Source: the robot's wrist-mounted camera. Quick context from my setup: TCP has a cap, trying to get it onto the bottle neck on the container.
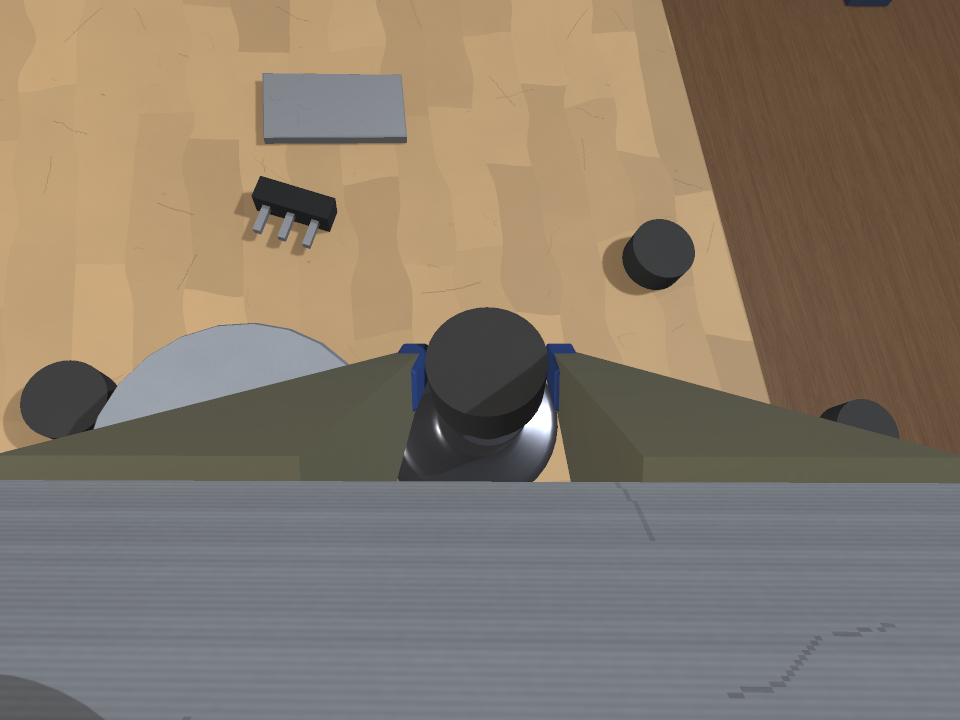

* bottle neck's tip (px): [487, 404]
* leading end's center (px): [487, 385]
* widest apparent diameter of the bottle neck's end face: 83 px
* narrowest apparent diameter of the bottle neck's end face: 79 px
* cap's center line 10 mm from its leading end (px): [486, 369]
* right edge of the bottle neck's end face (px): [527, 405]
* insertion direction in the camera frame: [-0.14, 0.29, 0.95]
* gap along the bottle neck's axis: 22.4 mm
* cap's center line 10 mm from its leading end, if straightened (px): [492, 375]
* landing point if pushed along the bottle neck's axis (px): [476, 402]

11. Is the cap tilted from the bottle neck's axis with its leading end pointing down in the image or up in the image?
down

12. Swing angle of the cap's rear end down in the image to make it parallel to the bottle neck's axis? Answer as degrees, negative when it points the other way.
10

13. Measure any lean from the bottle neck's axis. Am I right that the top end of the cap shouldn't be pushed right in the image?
No

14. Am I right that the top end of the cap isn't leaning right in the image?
Yes
